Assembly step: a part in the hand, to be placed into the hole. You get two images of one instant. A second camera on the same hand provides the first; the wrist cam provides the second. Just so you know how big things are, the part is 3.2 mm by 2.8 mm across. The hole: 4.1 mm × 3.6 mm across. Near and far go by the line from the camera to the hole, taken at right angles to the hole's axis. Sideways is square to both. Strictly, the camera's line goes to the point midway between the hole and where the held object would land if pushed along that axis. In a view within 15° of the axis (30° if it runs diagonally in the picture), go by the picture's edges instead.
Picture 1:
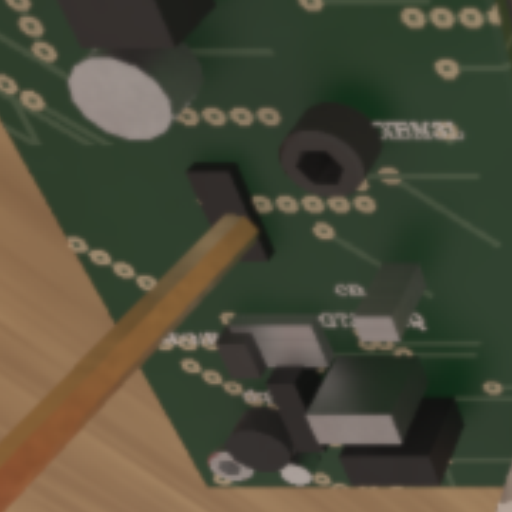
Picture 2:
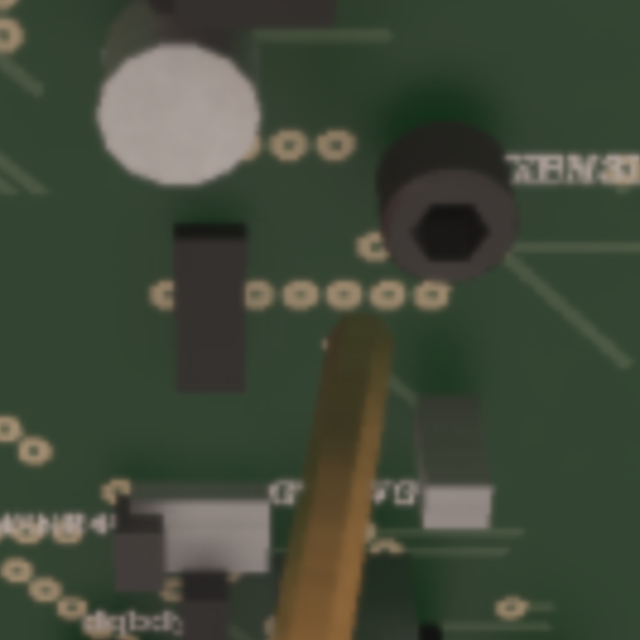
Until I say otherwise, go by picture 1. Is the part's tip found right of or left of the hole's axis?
left
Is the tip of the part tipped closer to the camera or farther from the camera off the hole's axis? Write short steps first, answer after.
If it were straight, the part would be seen about 46° from end-on
It's seen about 53° from end-on
Its rear end leans 53 - 46 = 7° farther from the camera, so its tip points closer to the camera
Answer: closer
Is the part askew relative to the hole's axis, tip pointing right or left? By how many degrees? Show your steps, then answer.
Tip at (241,227)
20 mm back along its center line: (75,399)
If it were straight, that would be at (117,401)
The difference has a component of 36.1 px left
At about 16.13 px/mm, that's 36.1 / 16.13 = 2.2 mm
Its rear end leans asin(2.2 / 20) = 6° that way, so its tip points right
Answer: right, 6°
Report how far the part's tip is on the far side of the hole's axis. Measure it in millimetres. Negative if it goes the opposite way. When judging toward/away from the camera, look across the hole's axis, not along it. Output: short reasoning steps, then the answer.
Picture 1: tip at (241,227), hole at (319,167)
Picture 2: tip at (362,334), hole at (450,232)
Let g be the gap along the axis, d the offset away from picture 1's camera, and s the offset to the right in picture 1
s ≈ -2.3 mm
In picture 1 it looks 7.3 mm out along the axis: 0.68 g + 0.73 d + 0.01 s = 7.3
In picture 2 it looks -4.9 mm across the axis (right is positive): -0.79 d + 0.61 s = -4.9
Solving: g = 6.0 mm, d = 4.4 mm
Answer: 4.4
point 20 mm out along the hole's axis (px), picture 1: (213,325)
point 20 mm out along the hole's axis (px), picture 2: (488,500)
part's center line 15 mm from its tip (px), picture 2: (326,545)
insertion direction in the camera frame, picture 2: [0.00, -0.63, 0.78]
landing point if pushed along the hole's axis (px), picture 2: (356,261)
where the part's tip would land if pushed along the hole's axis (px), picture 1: (272,184)
